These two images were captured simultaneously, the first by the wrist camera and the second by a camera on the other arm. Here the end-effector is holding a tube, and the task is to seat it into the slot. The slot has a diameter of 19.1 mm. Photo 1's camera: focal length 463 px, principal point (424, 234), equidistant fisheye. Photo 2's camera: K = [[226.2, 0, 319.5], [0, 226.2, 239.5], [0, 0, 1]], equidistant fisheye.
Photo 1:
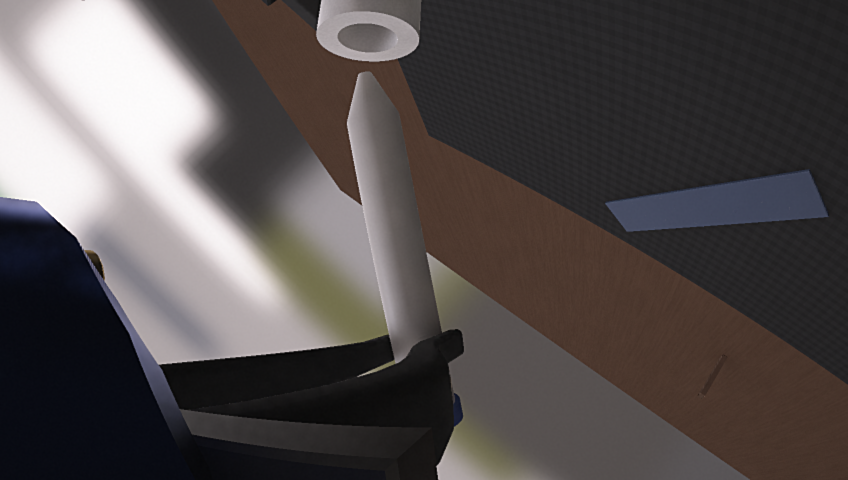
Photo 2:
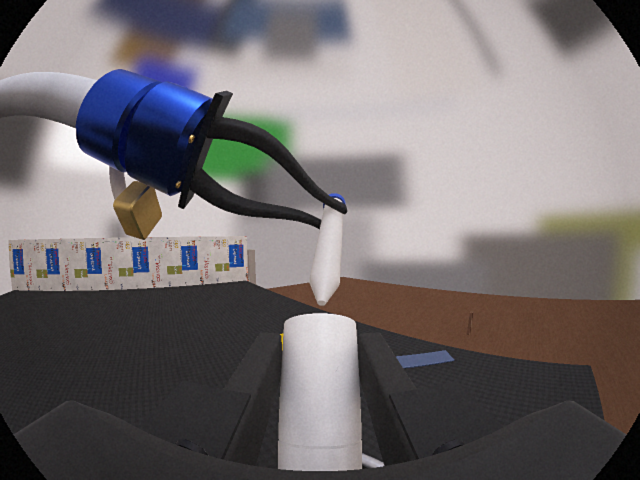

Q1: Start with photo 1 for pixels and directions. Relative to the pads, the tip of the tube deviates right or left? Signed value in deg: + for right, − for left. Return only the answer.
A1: -0.5

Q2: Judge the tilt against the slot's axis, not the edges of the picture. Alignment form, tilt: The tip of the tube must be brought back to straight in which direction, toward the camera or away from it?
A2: The tip must be brought back 7.2° away from the camera.

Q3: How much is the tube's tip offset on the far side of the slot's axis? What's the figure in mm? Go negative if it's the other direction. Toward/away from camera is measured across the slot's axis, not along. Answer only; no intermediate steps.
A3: 0.8

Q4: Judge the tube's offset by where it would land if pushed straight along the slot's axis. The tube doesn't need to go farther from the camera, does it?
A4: No, it doesn't.

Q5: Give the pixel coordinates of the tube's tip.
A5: (364, 73)

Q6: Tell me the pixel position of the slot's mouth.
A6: (367, 38)

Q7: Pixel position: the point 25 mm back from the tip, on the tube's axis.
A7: (379, 151)

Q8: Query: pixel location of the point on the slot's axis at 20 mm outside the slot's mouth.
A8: (362, 95)

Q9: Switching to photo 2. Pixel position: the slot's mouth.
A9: (320, 326)

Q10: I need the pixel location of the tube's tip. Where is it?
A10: (321, 303)

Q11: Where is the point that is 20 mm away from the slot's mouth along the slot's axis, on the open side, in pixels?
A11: (320, 288)

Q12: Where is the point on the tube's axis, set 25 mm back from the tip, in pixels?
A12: (326, 269)

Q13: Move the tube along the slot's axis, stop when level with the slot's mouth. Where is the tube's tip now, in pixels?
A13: (321, 326)

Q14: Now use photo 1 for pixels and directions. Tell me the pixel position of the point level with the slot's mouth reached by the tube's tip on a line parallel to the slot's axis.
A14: (368, 39)

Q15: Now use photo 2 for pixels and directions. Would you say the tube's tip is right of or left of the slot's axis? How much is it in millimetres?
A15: right, 0.8 mm
